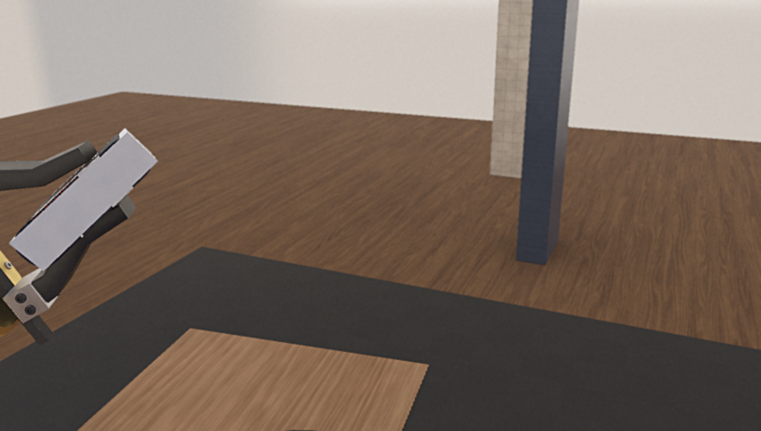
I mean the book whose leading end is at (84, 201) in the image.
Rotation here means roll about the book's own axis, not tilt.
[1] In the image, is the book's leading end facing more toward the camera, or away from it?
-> toward
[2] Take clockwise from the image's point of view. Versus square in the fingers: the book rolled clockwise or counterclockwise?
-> counterclockwise
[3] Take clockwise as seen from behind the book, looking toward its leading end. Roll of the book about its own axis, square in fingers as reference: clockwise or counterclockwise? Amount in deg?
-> 13° clockwise
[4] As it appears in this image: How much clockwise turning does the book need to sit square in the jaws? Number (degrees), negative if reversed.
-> 13
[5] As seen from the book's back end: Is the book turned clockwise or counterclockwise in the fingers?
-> clockwise
